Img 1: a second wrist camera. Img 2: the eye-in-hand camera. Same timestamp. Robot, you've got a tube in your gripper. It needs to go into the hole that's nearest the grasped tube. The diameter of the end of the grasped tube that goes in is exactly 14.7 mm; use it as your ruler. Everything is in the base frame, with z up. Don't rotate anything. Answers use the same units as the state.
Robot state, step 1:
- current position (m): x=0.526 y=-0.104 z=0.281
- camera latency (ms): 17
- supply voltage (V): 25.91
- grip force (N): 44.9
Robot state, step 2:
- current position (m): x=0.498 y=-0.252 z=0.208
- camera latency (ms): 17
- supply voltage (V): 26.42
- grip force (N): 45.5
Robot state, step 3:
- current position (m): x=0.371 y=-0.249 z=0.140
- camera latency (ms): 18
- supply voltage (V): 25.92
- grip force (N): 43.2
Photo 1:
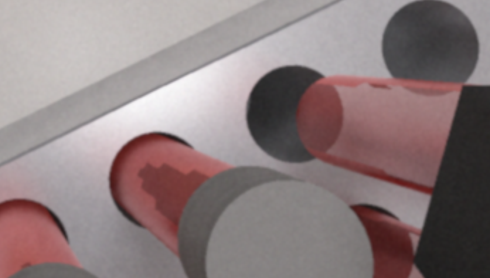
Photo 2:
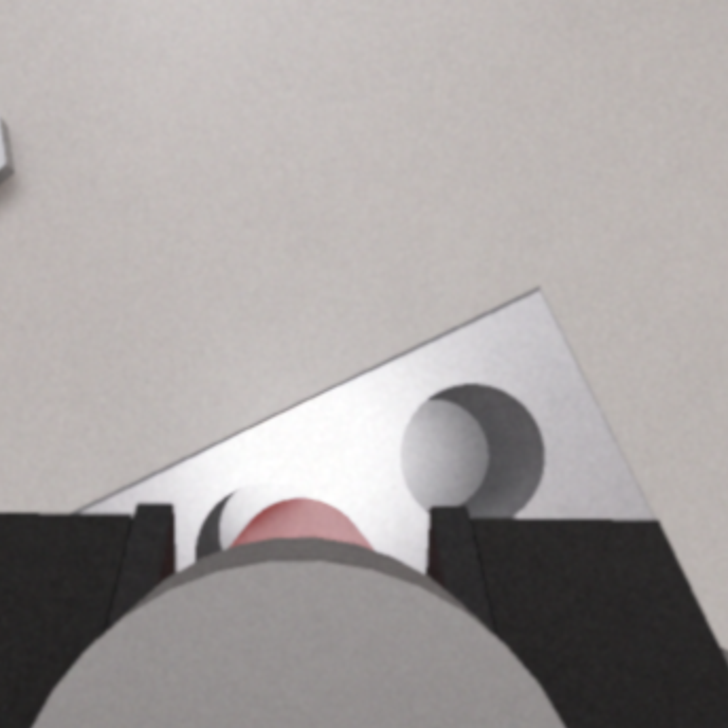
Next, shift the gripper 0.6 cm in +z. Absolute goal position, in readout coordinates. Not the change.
x=0.371 y=-0.249 z=0.146

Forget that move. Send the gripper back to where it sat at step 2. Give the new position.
x=0.498 y=-0.252 z=0.208

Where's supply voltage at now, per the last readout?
25.92 V
